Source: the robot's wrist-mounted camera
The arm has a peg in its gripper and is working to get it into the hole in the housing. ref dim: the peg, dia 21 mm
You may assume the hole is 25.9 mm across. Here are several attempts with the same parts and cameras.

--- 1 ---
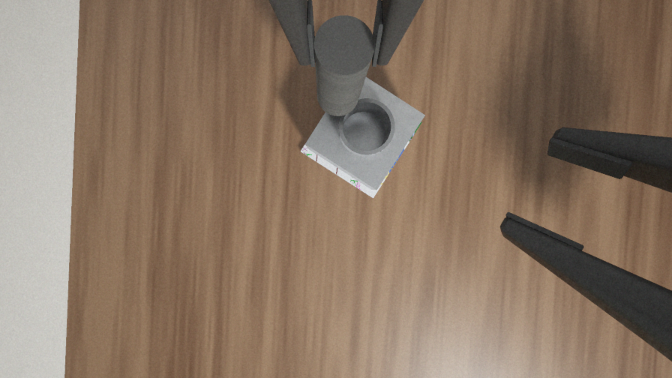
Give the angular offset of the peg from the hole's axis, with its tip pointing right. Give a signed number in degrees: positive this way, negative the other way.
-2
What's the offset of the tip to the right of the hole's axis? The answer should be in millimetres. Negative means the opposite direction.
-15.5
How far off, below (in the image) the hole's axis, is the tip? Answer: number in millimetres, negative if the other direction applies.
-13.9
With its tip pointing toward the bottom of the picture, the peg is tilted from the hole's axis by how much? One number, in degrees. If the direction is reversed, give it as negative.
3
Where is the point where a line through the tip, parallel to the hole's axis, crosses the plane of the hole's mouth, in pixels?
[337, 100]
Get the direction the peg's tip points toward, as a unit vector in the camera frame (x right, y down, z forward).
[-0.03, 0.04, 1.00]
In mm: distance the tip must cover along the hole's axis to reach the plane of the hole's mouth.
Unclear from nearly end-on: probably 0 to 18 mm. A side view would help.

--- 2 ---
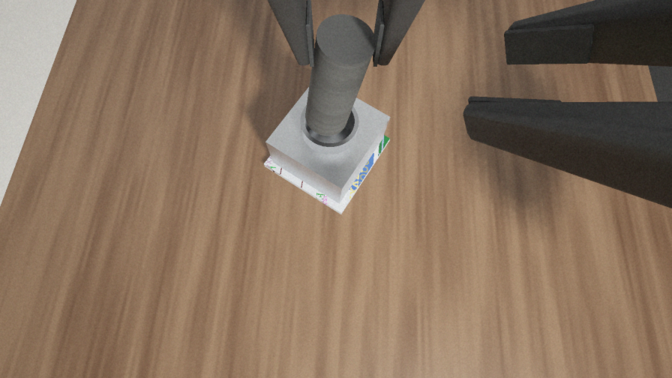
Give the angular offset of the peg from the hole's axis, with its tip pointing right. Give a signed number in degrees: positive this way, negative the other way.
-7
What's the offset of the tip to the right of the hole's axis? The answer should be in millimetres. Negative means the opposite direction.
-1.7
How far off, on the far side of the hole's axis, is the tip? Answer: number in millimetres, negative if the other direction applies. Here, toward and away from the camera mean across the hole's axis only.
-1.2
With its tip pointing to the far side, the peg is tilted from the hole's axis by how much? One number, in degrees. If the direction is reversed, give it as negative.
0
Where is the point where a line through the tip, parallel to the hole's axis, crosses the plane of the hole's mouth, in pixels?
[326, 122]
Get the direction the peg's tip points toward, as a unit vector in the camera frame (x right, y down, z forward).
[-0.15, 0.29, 0.94]
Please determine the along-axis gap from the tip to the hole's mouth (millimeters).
5.7 mm

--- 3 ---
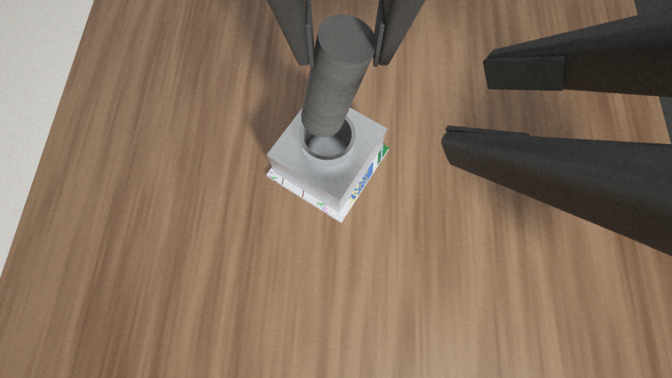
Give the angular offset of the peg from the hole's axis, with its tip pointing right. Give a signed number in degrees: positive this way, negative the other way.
-12
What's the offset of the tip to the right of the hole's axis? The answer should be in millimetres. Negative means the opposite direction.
-2.3
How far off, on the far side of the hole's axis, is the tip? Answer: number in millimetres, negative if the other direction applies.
2.0
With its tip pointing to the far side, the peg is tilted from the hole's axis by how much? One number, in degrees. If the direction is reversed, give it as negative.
-1
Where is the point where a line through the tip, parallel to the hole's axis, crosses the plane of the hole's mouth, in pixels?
[322, 130]
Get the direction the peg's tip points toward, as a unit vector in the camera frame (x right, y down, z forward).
[-0.20, 0.31, 0.93]
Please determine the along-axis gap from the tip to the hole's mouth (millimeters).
13.4 mm

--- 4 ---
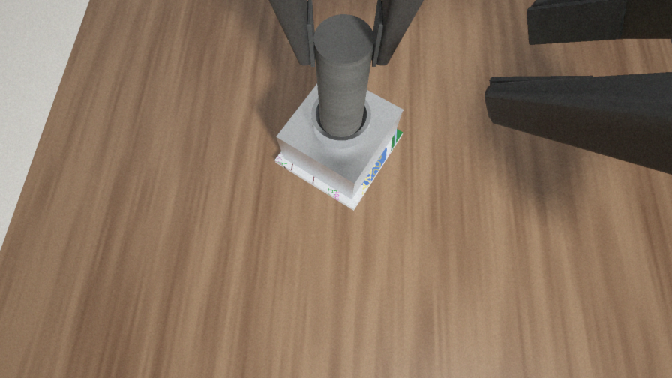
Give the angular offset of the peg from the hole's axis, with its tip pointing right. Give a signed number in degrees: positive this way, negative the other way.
0
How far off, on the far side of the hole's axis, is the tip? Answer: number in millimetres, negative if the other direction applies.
-2.9
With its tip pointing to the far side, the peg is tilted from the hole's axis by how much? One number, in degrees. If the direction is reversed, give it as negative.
0
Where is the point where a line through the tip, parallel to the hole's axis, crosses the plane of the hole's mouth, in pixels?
[341, 118]
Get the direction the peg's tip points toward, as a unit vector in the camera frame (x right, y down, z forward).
[0.00, 0.30, 0.95]
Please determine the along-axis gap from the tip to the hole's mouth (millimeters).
0.7 mm

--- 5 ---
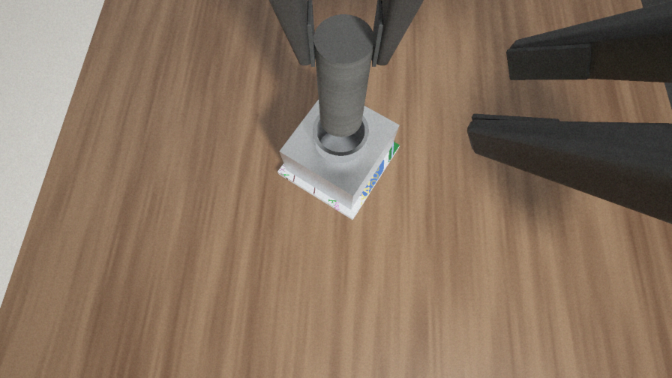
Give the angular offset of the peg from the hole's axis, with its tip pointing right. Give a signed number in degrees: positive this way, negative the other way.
0
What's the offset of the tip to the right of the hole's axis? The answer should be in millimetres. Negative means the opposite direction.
0.0
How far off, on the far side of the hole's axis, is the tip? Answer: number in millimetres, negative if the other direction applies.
0.0
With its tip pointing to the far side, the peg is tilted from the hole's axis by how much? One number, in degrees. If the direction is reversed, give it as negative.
0
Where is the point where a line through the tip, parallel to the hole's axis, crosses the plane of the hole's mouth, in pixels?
[340, 130]
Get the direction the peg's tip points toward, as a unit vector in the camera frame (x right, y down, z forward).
[0.00, 0.30, 0.95]
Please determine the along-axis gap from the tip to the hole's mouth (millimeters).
12.3 mm

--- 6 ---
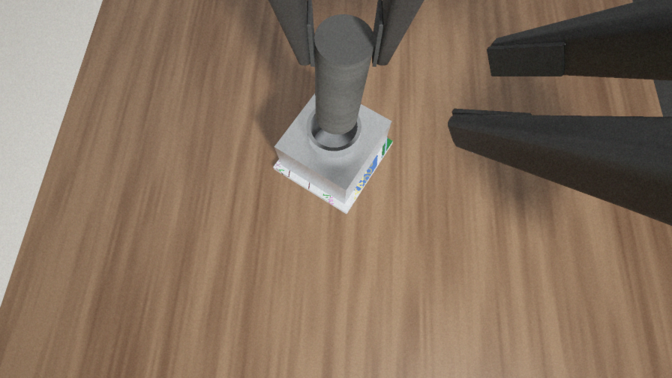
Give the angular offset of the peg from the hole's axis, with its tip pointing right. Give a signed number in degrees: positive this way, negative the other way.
-3
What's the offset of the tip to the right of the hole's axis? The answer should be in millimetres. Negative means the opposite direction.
1.3
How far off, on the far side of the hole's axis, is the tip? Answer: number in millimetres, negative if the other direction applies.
-2.7
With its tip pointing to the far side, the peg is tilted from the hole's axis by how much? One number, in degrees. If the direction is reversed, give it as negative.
2
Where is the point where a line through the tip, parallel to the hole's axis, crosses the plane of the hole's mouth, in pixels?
[336, 130]
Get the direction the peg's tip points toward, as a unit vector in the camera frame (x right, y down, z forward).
[-0.05, 0.27, 0.96]
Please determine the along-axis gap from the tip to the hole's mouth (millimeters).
15.8 mm

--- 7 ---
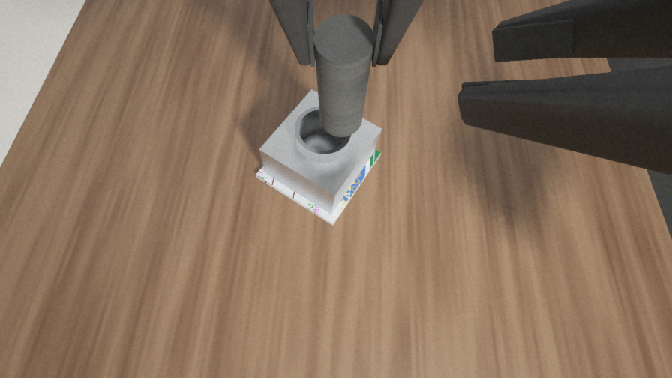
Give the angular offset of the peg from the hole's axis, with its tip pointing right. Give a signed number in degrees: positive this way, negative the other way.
4
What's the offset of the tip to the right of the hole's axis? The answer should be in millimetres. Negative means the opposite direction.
8.4
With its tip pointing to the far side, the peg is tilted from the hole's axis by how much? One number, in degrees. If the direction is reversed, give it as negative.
6
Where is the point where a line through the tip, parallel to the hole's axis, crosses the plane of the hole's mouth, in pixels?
[339, 130]
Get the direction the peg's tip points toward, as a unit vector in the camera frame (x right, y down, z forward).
[0.00, 0.30, 0.95]
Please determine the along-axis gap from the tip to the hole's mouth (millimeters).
10.7 mm

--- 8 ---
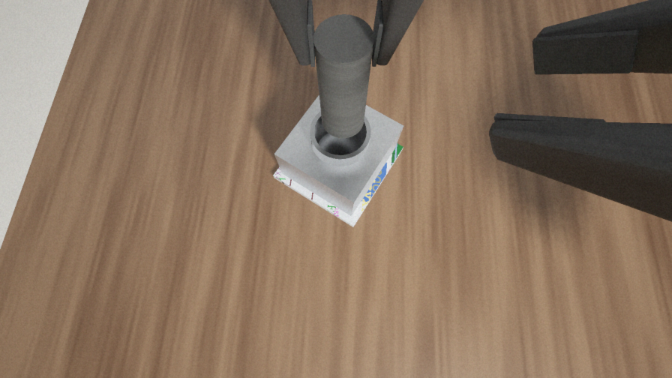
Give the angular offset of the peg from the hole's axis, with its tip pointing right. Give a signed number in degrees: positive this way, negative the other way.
1
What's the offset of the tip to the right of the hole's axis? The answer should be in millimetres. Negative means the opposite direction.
1.0
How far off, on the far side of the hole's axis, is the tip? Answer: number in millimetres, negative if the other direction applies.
6.3
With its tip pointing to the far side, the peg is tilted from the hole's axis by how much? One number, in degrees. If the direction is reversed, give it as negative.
-1
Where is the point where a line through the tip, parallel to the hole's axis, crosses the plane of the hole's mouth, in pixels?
[342, 119]
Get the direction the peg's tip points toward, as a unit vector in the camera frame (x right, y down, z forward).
[0.02, 0.32, 0.95]
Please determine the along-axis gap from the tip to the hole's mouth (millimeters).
0.4 mm
